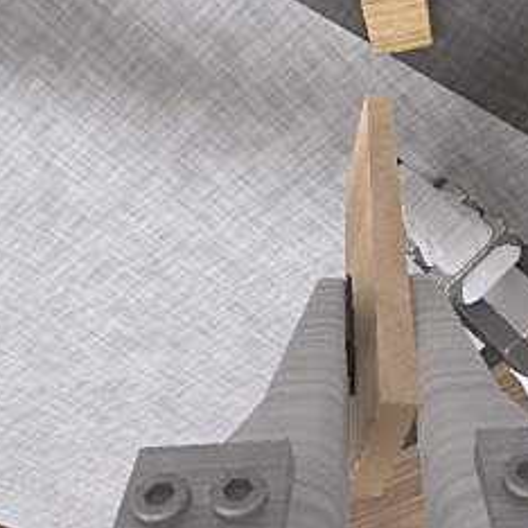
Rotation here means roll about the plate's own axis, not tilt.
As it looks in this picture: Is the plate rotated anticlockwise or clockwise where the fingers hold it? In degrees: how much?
15 deg clockwise
